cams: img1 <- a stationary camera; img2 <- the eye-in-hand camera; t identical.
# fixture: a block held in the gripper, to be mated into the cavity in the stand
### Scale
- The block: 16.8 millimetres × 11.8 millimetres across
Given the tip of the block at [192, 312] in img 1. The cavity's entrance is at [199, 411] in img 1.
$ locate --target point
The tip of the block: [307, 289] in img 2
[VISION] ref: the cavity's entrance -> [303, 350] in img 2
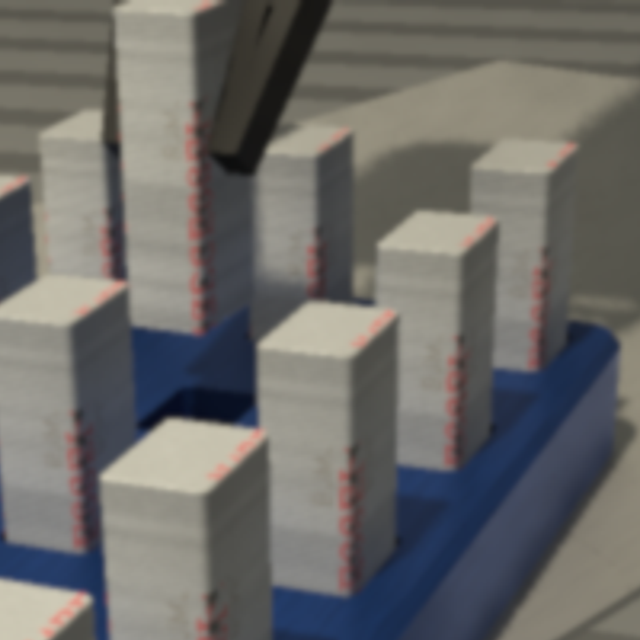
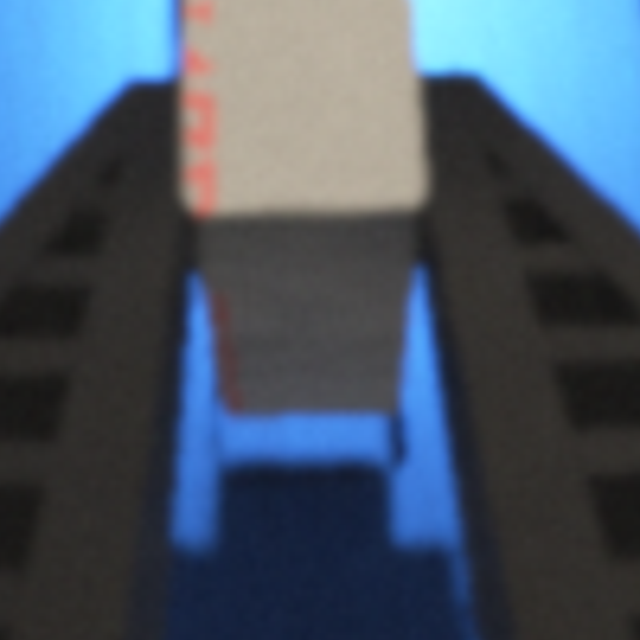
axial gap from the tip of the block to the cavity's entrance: 0.0148 m
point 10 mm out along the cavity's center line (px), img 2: [301, 312]
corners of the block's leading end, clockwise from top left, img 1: [127, 326], [183, 290], [256, 300], [202, 336]
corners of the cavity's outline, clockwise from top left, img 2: [200, 233], [382, 218], [411, 474], [219, 490]
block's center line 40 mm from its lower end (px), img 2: [300, 67]
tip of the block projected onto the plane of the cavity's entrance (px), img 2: [309, 347]
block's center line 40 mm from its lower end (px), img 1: [182, 16]
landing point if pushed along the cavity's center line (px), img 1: [196, 411]
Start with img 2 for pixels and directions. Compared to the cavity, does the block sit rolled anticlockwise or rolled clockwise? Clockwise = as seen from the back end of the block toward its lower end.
clockwise
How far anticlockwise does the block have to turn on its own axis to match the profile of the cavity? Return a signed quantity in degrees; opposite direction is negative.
3.4
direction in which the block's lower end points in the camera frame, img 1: [0.04, 0.86, 0.51]
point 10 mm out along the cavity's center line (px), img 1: [197, 345]
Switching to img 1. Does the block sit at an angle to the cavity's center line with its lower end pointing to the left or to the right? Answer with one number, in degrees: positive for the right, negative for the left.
0.0
